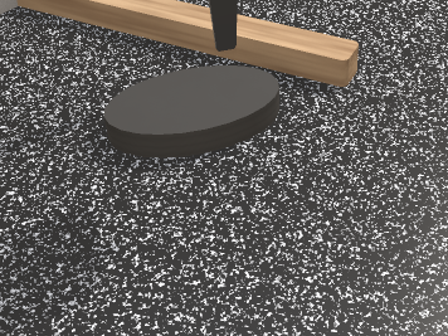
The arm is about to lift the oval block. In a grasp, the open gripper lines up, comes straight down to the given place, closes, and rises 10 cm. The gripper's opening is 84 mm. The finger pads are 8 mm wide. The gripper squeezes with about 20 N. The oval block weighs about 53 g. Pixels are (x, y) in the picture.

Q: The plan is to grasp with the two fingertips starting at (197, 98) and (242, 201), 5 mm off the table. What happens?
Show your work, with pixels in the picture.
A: Way in: a finger hits the oval block at (188, 84).
Answer: A finger hits the oval block on the way in.
